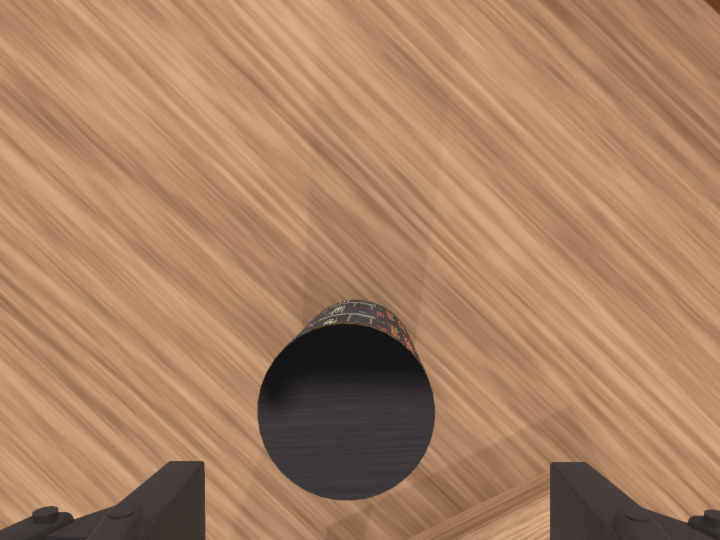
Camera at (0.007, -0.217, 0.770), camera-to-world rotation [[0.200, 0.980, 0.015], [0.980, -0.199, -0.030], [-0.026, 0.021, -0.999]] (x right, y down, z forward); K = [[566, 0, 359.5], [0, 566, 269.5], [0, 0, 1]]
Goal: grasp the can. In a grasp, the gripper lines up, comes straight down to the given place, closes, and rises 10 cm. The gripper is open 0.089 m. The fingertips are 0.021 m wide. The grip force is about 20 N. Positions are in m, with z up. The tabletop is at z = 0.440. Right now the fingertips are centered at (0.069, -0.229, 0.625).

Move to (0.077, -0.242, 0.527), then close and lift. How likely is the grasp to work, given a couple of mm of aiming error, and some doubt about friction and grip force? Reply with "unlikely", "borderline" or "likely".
borderline

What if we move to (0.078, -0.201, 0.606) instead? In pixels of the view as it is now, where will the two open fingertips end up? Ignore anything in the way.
(323, 484) and (631, 485)

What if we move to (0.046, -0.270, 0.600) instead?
(85, 418) and (375, 418)

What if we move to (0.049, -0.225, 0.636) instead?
(190, 437) and (563, 438)
